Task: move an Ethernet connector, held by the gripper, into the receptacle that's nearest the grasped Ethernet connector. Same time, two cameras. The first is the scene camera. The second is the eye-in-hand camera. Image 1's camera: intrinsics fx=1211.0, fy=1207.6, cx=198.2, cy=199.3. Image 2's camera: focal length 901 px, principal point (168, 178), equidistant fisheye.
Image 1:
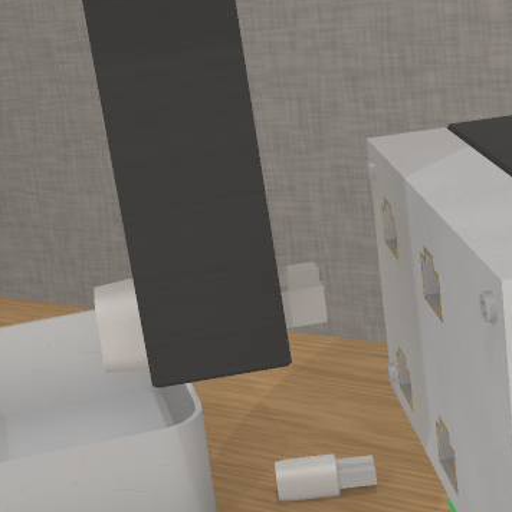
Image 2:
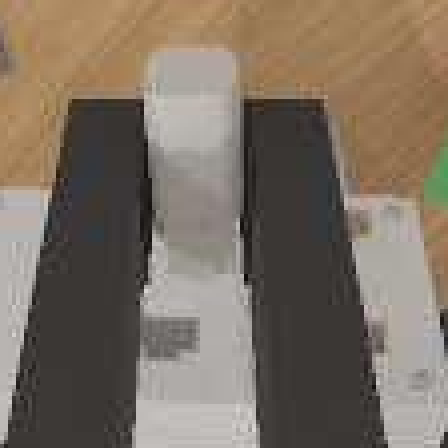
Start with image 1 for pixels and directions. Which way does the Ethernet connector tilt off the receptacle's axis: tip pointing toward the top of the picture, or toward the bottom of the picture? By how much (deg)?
Up, 1 degree
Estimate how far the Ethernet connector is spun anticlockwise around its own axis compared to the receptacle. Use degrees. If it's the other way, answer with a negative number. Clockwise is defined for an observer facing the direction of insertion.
2
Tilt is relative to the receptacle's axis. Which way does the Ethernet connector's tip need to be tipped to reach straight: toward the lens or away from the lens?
Toward the lens, by 2°.
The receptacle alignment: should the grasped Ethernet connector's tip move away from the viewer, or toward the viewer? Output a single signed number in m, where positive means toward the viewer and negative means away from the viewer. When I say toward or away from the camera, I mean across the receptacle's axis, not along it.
0.0072
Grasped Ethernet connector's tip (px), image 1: (320, 294)
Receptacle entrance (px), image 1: (431, 286)
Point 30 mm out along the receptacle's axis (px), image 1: (258, 311)
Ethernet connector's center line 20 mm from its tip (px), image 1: (209, 312)
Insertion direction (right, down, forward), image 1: [0.99, -0.14, 0.01]
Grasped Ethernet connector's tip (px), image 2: (202, 262)
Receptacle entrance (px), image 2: (163, 333)
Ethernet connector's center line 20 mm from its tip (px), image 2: (197, 173)
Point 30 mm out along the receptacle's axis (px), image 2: (158, 215)
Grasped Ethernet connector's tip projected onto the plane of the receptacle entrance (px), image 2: (202, 330)
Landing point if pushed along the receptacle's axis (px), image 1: (422, 279)
